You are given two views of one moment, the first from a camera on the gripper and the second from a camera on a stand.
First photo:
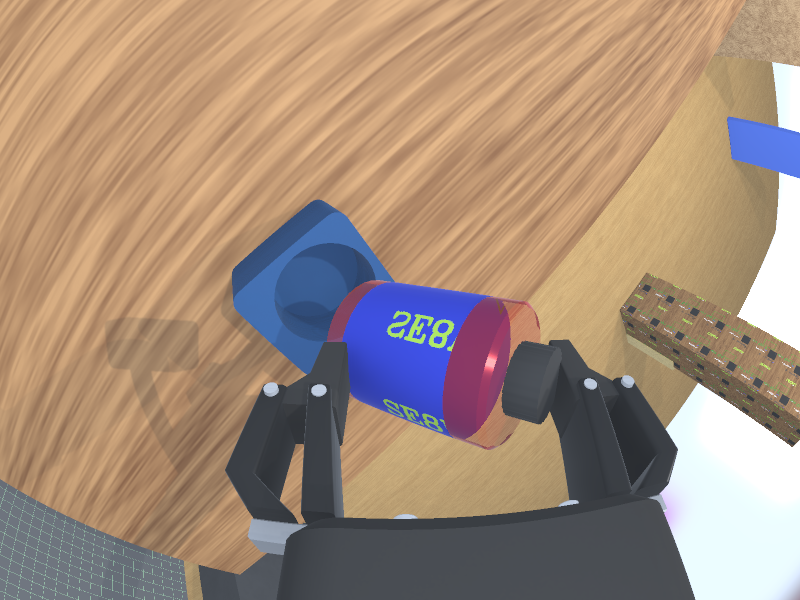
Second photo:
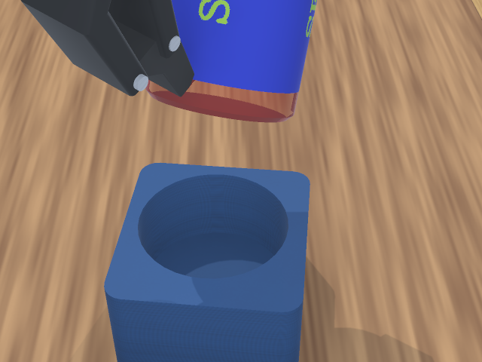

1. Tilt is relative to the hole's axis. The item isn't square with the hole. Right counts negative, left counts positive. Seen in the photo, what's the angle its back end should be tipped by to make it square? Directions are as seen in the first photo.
27°
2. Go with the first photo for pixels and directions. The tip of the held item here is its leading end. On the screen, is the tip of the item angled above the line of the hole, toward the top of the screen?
No
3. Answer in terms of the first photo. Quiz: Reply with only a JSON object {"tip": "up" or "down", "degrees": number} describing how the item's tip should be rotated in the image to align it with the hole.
{"tip": "up", "degrees": 8}
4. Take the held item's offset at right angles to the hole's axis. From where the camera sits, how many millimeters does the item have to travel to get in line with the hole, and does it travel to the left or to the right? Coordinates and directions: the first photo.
4.8 mm, to the left
